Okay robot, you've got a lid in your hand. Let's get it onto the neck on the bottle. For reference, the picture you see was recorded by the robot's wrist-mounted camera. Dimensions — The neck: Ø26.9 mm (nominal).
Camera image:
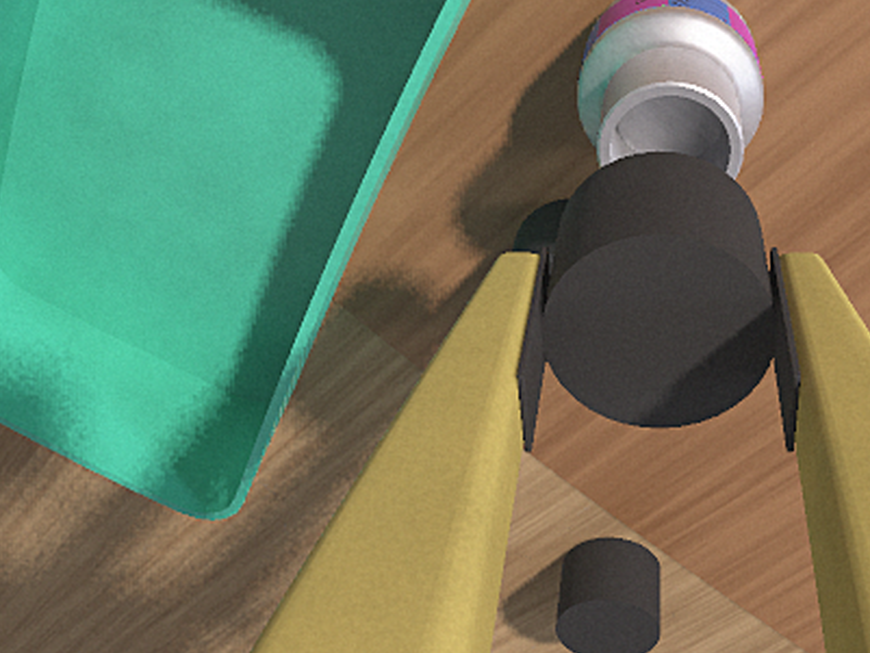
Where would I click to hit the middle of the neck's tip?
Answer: (670, 151)
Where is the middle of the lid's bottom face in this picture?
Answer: (660, 243)
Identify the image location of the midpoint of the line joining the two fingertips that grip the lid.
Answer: (659, 282)
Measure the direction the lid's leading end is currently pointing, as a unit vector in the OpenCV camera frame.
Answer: [0.00, -0.51, 0.86]
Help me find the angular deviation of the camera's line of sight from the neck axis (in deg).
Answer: 25.7°
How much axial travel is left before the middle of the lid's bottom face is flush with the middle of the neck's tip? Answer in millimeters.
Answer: 34.1 mm
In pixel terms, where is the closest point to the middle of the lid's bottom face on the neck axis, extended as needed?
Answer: (670, 248)
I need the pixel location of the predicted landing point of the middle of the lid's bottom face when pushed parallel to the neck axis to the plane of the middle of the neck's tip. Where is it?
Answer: (661, 147)
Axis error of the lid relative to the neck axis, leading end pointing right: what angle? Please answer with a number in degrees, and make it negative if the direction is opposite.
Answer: -0.3
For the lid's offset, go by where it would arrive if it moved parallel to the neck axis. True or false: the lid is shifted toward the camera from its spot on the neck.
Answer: True
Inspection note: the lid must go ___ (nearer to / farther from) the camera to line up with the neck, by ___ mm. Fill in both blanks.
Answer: Farther from, 0.8 mm
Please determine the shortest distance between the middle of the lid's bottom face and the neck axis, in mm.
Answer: 1.8 mm
